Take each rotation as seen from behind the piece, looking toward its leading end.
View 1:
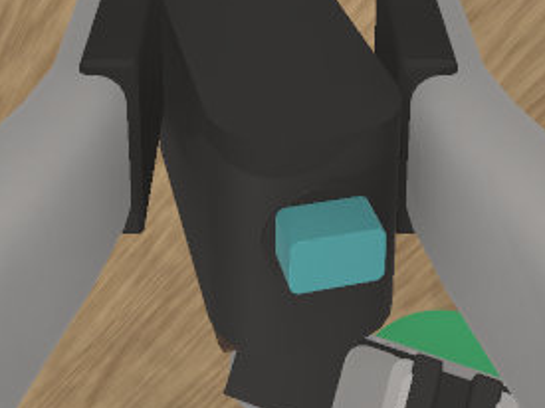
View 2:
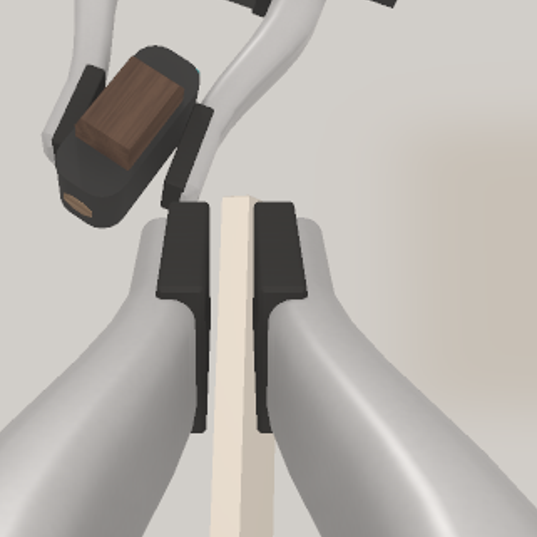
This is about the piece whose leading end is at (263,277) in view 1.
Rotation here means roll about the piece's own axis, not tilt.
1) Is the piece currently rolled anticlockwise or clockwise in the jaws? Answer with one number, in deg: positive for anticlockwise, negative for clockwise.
14
